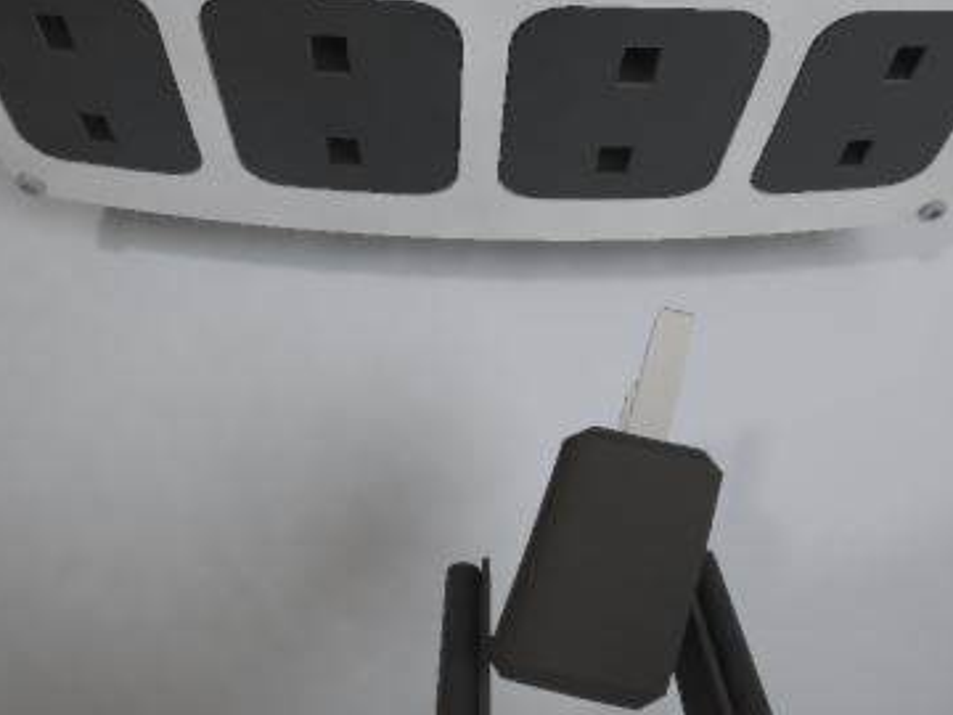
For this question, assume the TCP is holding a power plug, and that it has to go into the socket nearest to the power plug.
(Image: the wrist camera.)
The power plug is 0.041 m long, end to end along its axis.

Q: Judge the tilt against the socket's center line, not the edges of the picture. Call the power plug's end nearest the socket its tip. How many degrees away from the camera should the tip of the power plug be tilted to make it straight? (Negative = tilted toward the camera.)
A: -5°
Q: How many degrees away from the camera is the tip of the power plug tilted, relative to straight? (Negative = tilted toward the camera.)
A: 5°
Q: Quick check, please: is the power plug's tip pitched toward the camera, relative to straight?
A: No
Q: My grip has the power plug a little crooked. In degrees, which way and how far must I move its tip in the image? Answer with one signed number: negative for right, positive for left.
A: 18°
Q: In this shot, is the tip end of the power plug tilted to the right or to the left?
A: It's tilted to the right.
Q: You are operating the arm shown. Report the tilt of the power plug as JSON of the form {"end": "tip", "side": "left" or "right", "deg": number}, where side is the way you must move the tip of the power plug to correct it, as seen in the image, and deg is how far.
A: {"end": "tip", "side": "left", "deg": 18}
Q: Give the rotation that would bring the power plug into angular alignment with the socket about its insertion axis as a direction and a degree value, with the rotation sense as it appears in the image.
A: clockwise 3 deg
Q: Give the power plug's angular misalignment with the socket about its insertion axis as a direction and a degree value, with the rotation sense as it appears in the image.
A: anticlockwise 3 deg
